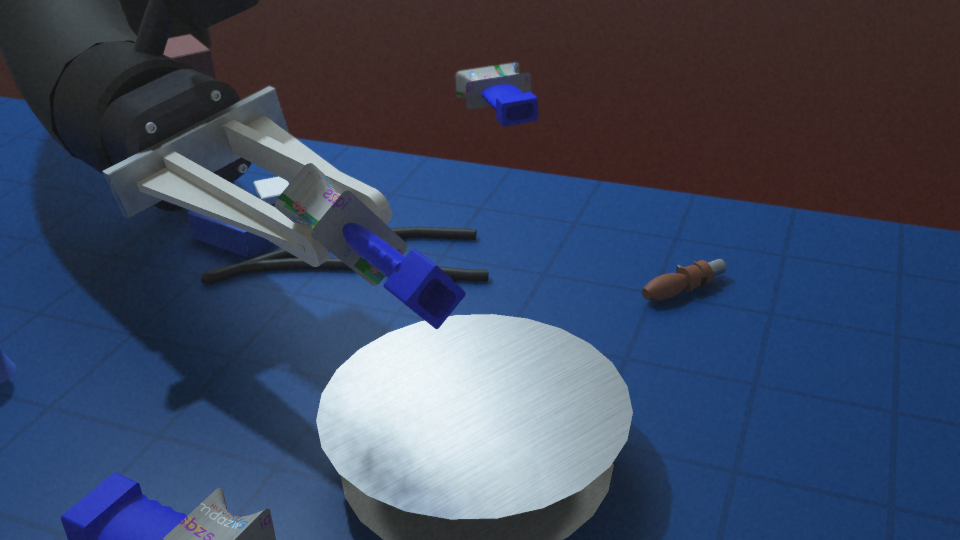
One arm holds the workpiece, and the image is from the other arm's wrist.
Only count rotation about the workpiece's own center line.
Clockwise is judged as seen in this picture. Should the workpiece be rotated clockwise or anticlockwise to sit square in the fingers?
Clockwise

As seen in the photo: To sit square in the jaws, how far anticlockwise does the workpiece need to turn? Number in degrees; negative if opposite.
-28

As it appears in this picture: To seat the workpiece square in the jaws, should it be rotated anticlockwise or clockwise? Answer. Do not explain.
Clockwise

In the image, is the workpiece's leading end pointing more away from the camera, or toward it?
Toward
